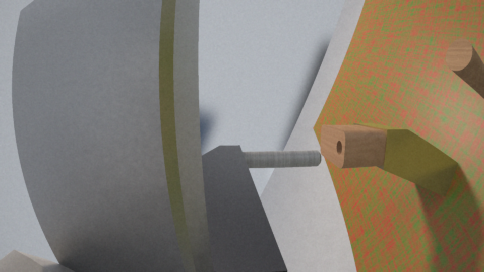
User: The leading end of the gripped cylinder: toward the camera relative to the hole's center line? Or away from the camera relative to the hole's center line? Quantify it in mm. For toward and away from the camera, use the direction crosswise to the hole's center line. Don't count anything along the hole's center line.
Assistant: Toward, 21 mm
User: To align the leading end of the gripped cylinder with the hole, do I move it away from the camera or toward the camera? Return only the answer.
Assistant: Away
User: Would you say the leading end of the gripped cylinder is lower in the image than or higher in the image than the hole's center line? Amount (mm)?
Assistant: Lower, 7 mm
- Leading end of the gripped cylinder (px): (319, 158)
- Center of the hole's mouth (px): (339, 147)
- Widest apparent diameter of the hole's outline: 14 px
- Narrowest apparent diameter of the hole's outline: 5 px
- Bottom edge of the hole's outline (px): (339, 154)
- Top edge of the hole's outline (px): (339, 140)
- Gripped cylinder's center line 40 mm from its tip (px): (261, 159)
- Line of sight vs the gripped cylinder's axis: 69.5 degrees
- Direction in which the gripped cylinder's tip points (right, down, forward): [1.00, -0.01, -0.02]
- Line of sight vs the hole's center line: 66.4 degrees
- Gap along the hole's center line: 24 mm
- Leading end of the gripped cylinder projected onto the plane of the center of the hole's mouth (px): (350, 156)
